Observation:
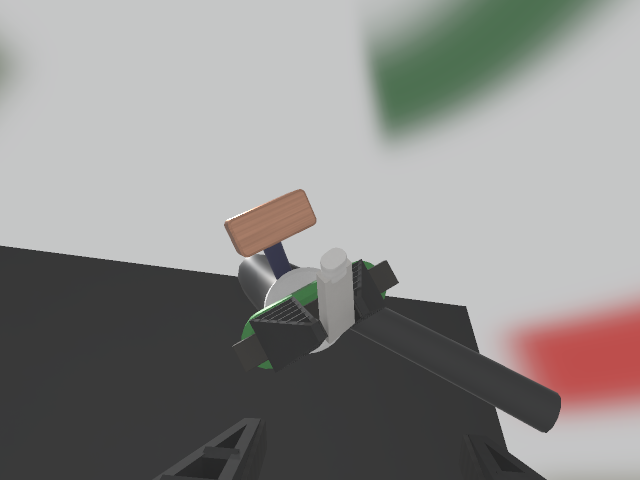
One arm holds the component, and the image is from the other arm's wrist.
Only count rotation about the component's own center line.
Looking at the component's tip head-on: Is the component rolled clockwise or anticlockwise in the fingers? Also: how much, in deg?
9 degrees anticlockwise
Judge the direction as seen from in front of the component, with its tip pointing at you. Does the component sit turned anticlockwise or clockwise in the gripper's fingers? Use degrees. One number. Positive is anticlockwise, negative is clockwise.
9
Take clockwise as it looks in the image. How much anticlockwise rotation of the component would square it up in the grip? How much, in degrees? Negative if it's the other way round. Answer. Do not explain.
-9
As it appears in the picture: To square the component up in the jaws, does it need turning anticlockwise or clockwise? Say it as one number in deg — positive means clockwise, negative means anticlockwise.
9
